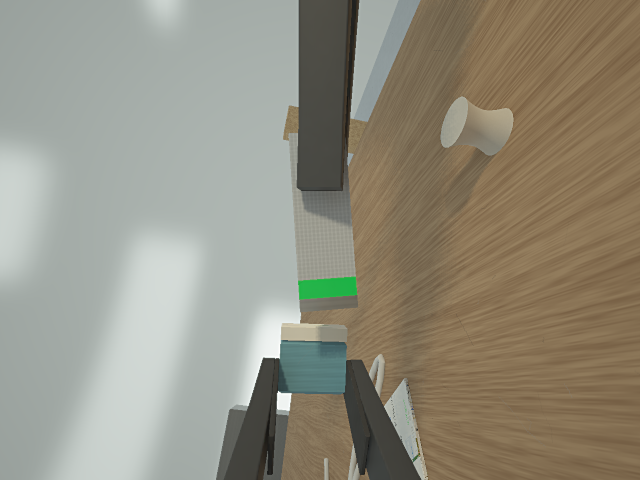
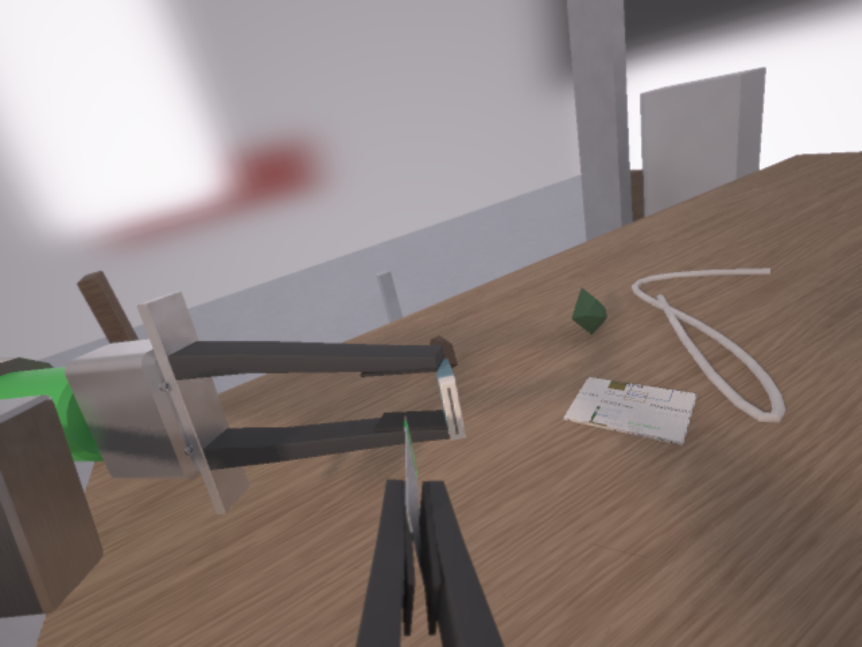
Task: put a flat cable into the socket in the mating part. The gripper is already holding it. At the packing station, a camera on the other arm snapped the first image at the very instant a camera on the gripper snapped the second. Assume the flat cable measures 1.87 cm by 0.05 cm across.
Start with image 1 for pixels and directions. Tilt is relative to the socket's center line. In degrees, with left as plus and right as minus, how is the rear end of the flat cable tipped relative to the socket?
+6.5°
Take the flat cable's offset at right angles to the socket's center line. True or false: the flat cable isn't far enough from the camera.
True
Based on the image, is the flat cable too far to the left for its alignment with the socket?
No
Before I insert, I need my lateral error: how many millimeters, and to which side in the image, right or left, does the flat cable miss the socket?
5 mm, right
